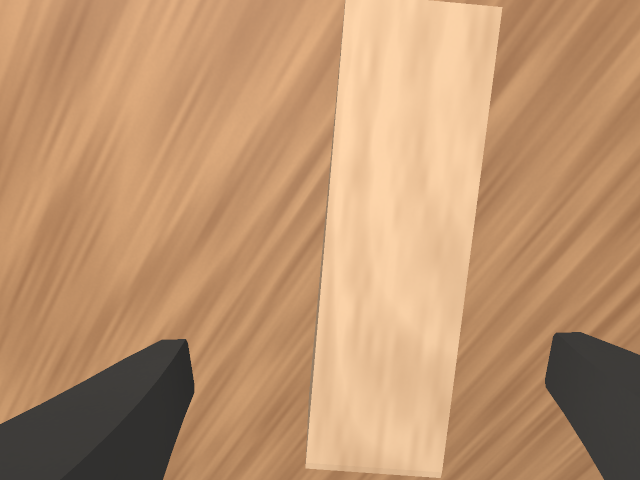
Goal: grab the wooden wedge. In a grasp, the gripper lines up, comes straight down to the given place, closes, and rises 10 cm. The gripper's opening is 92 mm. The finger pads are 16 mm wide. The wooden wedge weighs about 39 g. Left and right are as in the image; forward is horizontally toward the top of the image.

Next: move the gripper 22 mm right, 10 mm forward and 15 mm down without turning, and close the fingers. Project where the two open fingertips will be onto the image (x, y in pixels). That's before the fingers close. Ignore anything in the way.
[279, 302] and [606, 296]

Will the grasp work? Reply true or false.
true

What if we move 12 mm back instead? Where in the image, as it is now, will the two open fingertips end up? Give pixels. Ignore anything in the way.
[196, 402] and [540, 397]

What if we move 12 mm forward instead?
[187, 322] and [559, 315]

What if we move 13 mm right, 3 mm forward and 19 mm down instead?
[251, 315] and [560, 310]
